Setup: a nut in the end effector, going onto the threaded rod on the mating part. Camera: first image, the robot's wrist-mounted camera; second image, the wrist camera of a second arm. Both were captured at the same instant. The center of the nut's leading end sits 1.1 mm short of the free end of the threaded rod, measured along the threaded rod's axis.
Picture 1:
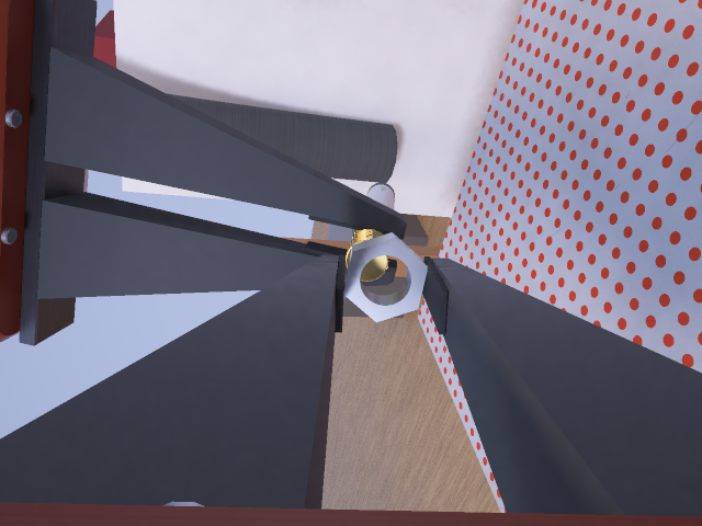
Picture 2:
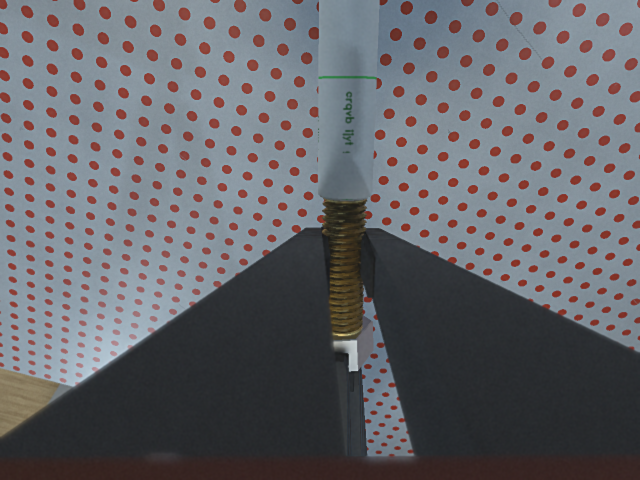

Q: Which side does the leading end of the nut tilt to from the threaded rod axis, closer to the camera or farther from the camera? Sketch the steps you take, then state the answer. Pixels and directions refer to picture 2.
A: Leading end at (334, 323)
10 mm back along its center line: (336, 352)
If it were straight, that would be at (334, 353)
The difference has a component of 1.2 px farther from the camera
At about 1.67 px/mm, that's 1.2 / 1.67 = 0.7 mm
Its tail end leans asin(0.7 / 10) = 4° that way, so its leading end points closer to the camera
Answer: closer
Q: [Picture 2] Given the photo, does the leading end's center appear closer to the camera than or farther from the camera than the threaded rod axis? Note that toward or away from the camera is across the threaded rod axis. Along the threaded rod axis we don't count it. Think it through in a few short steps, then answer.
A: Picture 2: leading end at (334, 323), threaded rod at (341, 327)
Picture 1: leading end at (383, 272), threaded rod at (366, 261)
Let g be the gap along the axis, d the offset away from picture 2's camera, and s the offset to the right in picture 2
s ≈ -2.0 mm
In picture 2 it looks -1.1 mm out along the axis: 0.9 g - 0.44 d = -1.1
In picture 1 it looks 4.9 mm across the axis (right is positive): 1.0 d - 0.06 s = 4.9
Solving: g = 1.1 mm, d = 4.8 mm
Answer: farther
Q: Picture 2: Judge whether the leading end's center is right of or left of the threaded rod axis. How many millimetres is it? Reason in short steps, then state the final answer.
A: Leading end at (334, 323), threaded rod at (341, 327)
Gap along the axis ≈ 1.1 mm
Pushed straight on, it lands at (335, 319)
Its miss has a component of 7.0 px left
Scale that way ≈ 3.48 px/mm
Offset = 7.0 / 3.48 = 2.0 mm
Answer: 2.0 mm left
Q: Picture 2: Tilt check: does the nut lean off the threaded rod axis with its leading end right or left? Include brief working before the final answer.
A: Leading end at (334, 323)
10 mm back along its center line: (336, 352)
If it were straight, that would be at (334, 353)
The difference has a component of 2.2 px right
At about 3.34 px/mm, that's 2.2 / 3.34 = 0.7 mm
Its tail end leans asin(0.7 / 10) = 4° that way, so its leading end points left
Answer: left
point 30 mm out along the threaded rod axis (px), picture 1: (359, 294)
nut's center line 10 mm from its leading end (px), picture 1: (385, 280)
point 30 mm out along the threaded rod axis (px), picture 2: (339, 418)
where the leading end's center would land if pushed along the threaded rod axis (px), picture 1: (383, 271)
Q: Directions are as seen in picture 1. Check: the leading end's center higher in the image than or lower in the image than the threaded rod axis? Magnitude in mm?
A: 2.7 mm lower
